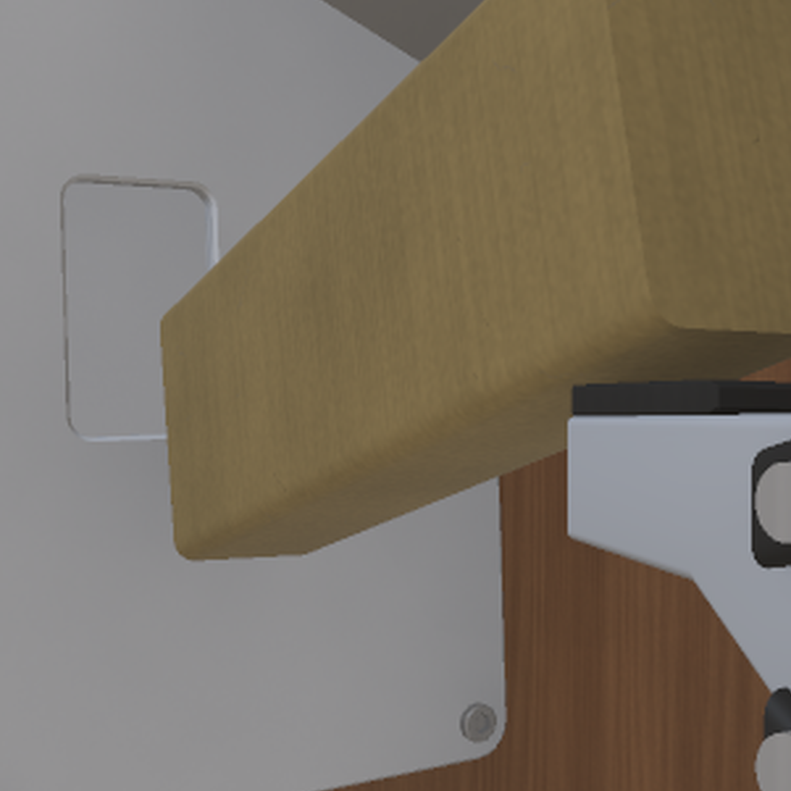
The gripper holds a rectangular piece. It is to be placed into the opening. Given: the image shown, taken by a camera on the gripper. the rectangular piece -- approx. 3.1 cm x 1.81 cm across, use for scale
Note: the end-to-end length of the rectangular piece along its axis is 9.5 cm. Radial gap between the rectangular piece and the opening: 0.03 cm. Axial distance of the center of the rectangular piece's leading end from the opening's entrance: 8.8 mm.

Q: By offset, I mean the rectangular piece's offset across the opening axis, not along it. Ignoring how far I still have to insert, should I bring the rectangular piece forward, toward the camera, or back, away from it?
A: I should bring it forward.
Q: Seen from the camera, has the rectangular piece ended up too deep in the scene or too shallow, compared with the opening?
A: Too deep
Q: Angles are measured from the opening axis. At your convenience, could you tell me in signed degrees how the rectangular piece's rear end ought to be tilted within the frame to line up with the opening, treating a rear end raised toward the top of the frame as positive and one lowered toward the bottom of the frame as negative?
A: -13°
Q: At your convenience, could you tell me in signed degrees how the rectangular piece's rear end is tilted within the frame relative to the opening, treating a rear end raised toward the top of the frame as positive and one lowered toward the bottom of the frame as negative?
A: +13°
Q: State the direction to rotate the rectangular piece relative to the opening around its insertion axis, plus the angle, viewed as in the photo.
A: counterclockwise, 2°
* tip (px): (240, 432)
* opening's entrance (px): (144, 308)
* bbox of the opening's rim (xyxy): [64, 177, 220, 438]
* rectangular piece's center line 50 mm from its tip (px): (425, 310)
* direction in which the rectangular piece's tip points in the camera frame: [-0.54, 0.25, 0.81]
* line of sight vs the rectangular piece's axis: 24 deg
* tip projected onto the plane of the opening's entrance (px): (213, 432)
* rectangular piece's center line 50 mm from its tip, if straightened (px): (447, 434)
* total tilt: 13 deg
